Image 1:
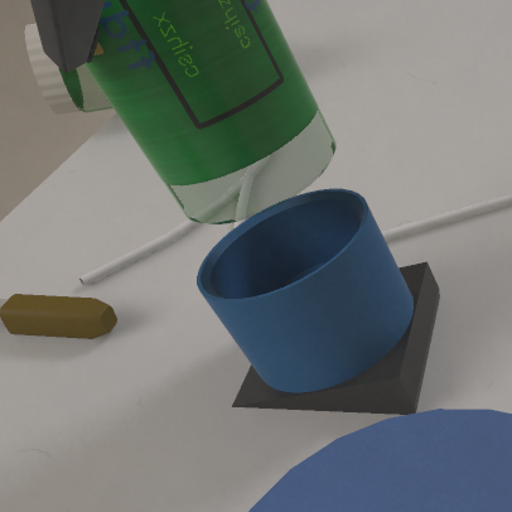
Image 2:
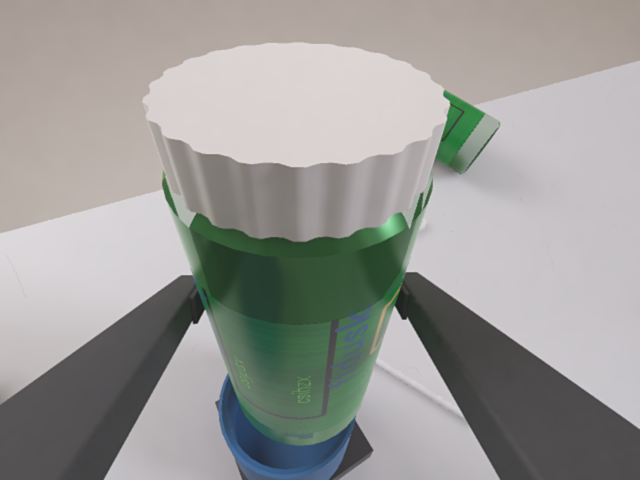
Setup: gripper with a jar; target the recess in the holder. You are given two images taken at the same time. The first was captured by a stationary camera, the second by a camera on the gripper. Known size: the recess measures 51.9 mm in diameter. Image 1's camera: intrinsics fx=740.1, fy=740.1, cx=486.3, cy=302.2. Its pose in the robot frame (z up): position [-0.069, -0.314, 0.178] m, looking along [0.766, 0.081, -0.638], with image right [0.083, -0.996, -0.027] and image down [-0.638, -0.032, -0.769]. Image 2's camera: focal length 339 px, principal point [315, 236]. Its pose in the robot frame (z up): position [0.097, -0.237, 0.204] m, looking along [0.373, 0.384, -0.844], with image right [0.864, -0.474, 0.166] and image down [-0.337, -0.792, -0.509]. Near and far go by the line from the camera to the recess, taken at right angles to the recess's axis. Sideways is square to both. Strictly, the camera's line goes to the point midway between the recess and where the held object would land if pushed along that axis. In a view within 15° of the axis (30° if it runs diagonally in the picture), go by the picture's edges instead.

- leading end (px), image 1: [263, 179]
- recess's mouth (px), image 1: [282, 240]
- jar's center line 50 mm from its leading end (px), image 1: [172, 21]
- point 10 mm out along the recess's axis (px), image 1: [267, 215]
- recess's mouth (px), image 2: [288, 395]
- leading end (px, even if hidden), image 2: [301, 373]
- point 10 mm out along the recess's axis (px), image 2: [287, 386]
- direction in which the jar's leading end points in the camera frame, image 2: [-0.03, 0.71, 0.70]
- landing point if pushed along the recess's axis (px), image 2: [301, 392]
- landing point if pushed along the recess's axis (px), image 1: [292, 229]
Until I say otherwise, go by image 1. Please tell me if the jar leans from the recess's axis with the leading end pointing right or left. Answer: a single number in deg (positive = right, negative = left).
0
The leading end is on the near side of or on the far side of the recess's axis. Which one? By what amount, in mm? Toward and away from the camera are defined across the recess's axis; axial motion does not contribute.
far side, 3.8 mm
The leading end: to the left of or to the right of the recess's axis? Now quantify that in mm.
right, 4.3 mm
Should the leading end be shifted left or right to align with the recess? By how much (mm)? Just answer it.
left, 4.3 mm
